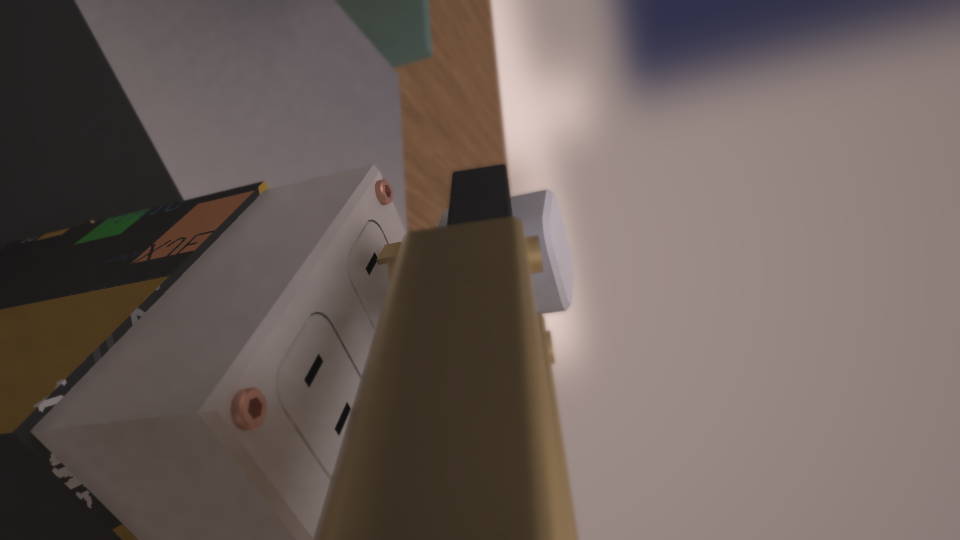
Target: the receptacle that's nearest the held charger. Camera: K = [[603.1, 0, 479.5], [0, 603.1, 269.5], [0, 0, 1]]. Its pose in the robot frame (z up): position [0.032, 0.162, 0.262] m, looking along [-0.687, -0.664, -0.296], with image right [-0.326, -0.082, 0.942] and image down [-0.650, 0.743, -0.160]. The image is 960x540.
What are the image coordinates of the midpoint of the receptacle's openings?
(382, 285)
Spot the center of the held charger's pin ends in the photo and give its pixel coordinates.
(390, 277)
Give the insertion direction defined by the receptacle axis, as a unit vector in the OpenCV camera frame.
[-0.94, 0.16, 0.30]
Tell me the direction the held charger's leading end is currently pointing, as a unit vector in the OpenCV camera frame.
[-0.94, 0.15, 0.29]
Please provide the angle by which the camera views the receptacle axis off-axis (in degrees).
64°
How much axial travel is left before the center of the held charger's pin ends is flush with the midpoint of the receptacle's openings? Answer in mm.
1.3 mm
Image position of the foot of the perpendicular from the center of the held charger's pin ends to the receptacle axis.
(387, 285)
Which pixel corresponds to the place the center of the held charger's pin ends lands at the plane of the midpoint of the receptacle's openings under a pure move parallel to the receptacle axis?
(385, 278)
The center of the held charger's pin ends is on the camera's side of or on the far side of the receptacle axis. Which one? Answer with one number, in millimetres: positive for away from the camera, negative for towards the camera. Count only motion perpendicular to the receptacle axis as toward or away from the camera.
2.2
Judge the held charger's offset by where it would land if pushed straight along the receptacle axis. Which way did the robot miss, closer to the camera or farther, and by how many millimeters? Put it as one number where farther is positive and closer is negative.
+2.2 mm
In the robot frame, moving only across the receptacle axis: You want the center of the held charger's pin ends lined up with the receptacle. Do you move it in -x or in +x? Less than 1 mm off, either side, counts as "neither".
neither
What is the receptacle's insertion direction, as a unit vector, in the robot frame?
[0.00, 0.00, -1.00]
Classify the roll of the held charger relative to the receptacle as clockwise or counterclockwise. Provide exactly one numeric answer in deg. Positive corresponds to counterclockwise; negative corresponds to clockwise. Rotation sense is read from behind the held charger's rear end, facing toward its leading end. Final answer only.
0
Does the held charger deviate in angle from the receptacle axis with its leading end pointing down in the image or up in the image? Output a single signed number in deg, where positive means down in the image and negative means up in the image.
0
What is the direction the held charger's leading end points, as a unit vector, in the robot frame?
[0.01, 0.00, -1.00]
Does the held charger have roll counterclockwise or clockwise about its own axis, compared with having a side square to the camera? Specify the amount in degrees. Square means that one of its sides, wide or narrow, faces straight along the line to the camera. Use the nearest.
counterclockwise, 31°
